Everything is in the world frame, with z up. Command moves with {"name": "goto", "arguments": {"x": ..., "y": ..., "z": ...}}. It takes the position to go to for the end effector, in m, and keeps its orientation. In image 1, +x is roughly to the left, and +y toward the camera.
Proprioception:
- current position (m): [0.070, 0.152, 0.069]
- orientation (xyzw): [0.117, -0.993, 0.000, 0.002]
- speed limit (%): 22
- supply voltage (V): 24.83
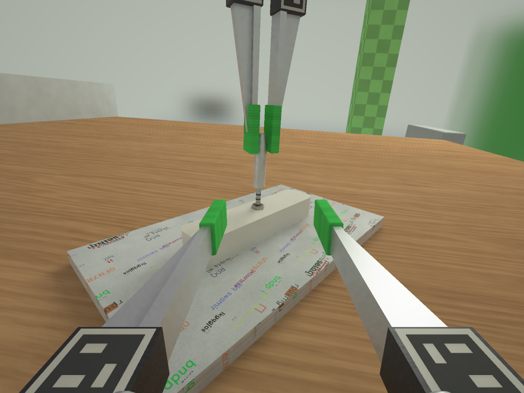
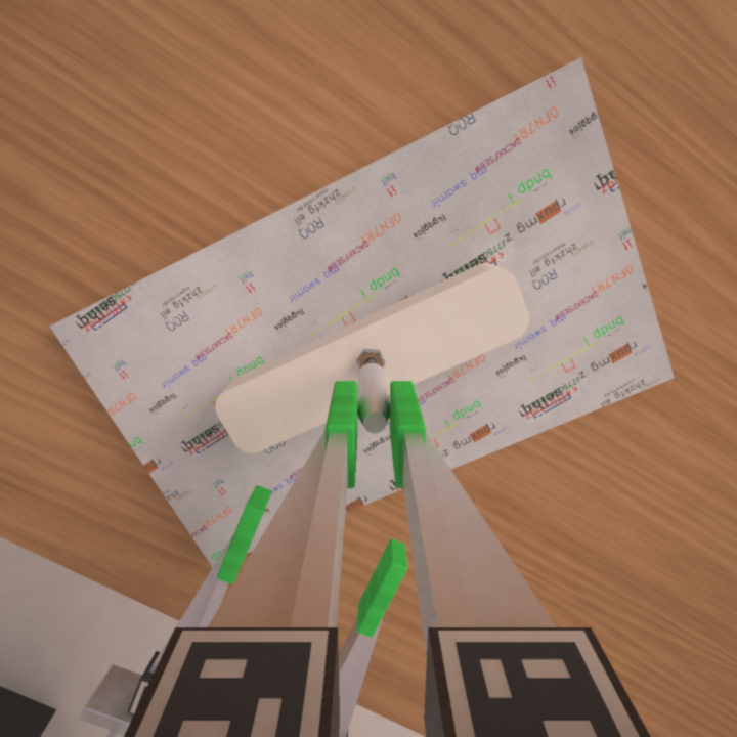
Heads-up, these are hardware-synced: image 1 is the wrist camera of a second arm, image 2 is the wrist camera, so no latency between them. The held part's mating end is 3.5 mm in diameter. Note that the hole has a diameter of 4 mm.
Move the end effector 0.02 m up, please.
{"name": "goto", "arguments": {"x": 0.070, "y": 0.152, "z": 0.089}}
